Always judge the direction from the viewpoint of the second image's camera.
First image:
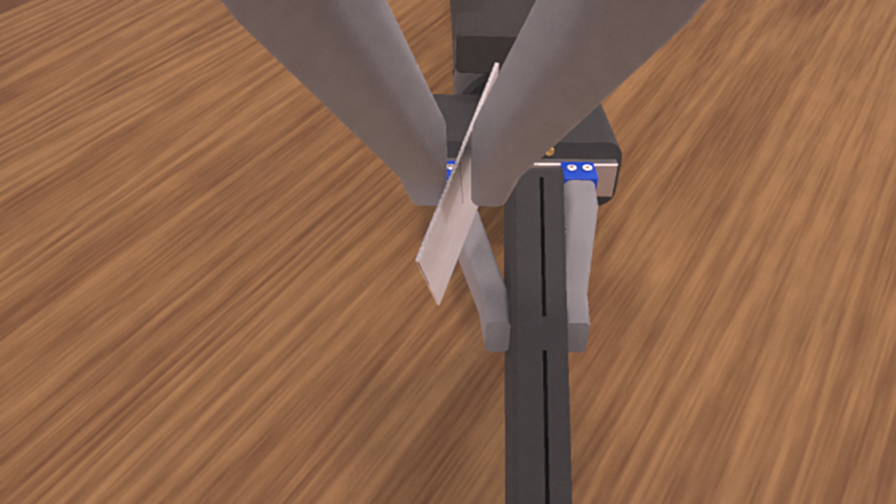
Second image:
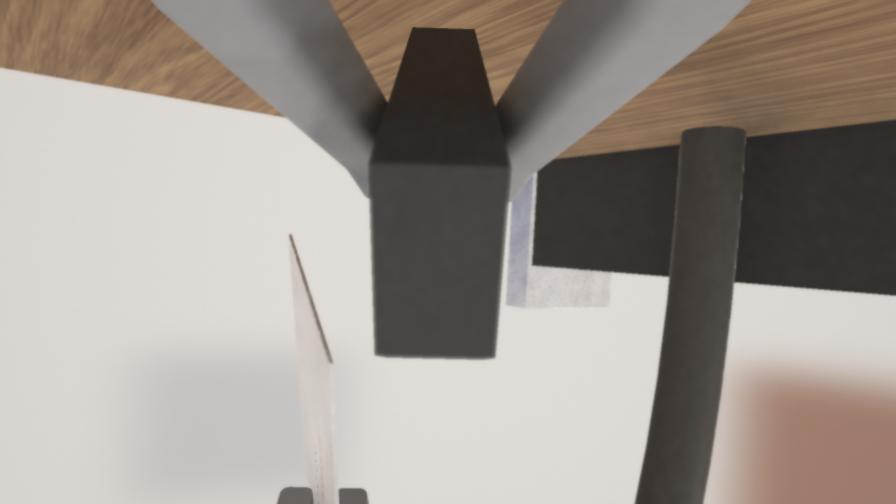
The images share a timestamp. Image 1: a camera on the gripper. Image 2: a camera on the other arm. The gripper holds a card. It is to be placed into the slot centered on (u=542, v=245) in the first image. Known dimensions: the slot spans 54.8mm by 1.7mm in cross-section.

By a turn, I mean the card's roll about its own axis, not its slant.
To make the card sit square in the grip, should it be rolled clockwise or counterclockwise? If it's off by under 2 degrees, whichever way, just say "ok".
Clockwise
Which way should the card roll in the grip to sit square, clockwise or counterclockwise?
Clockwise
